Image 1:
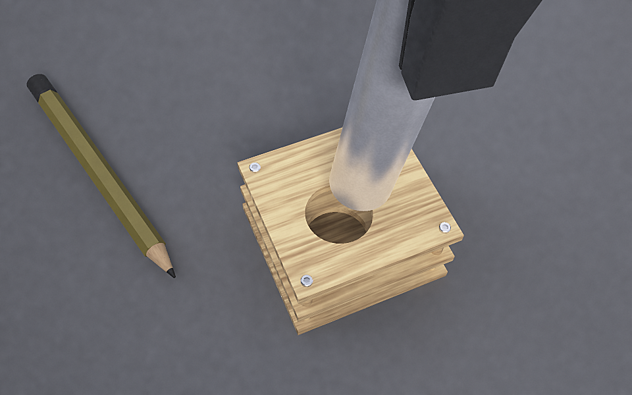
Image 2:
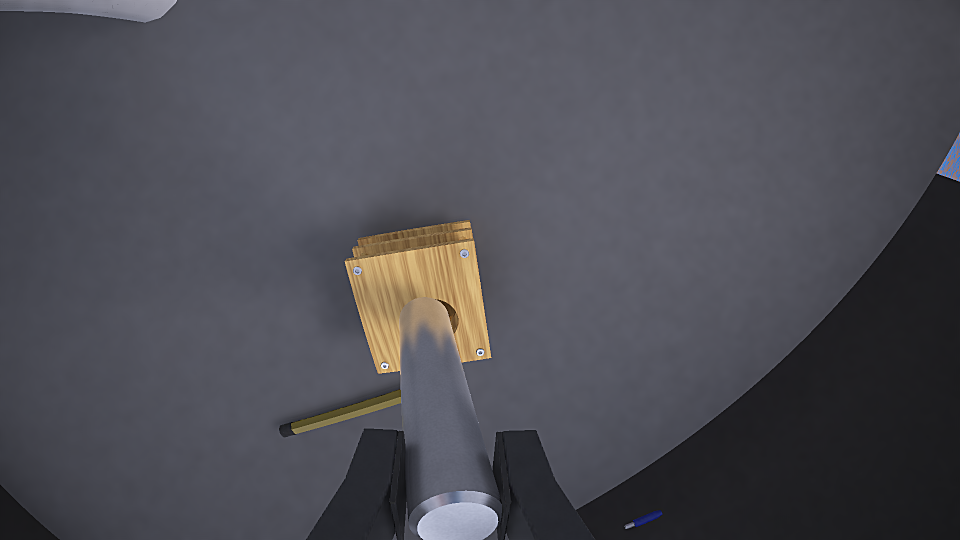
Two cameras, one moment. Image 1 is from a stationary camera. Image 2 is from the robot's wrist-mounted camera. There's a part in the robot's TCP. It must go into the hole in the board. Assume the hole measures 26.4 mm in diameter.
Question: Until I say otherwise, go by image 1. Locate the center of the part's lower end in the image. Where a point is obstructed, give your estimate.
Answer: (360, 184)

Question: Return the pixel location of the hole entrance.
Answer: (339, 213)

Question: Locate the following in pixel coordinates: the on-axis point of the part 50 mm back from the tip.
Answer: (386, 111)

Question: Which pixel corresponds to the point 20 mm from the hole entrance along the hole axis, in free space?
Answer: (342, 185)

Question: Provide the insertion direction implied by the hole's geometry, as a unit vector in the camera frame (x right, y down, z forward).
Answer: [-0.03, 0.52, 0.85]

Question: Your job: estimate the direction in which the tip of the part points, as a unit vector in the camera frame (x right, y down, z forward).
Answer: [-0.11, 0.44, 0.89]

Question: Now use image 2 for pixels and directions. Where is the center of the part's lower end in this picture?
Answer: (423, 318)

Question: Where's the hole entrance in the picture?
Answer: (433, 321)

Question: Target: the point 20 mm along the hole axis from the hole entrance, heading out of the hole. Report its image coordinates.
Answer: (432, 342)

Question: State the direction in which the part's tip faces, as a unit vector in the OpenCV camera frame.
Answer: [-0.18, -0.33, 0.93]

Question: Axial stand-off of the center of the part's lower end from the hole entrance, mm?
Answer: 11.5 mm

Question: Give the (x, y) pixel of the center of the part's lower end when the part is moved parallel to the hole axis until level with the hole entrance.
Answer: (424, 307)

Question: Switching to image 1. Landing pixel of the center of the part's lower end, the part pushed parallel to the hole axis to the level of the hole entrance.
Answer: (357, 200)

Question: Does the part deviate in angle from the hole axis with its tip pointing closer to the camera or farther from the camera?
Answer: Farther

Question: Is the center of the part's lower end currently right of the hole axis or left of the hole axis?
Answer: Right

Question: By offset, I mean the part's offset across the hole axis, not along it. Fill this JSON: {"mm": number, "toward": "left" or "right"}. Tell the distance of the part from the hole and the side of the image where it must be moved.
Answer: {"mm": 6.5, "toward": "left"}

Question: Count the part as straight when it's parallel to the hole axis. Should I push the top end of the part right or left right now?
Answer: Left

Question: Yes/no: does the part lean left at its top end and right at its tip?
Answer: no

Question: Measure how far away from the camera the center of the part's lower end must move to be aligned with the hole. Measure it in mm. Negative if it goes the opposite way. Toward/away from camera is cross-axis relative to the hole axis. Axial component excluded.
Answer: -7.0

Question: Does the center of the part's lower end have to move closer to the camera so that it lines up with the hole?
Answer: Yes

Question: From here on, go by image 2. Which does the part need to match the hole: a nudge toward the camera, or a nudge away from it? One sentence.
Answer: It needs a nudge away from the camera.

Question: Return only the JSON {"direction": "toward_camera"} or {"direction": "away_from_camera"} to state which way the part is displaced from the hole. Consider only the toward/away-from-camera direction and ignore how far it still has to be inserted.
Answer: {"direction": "toward_camera"}
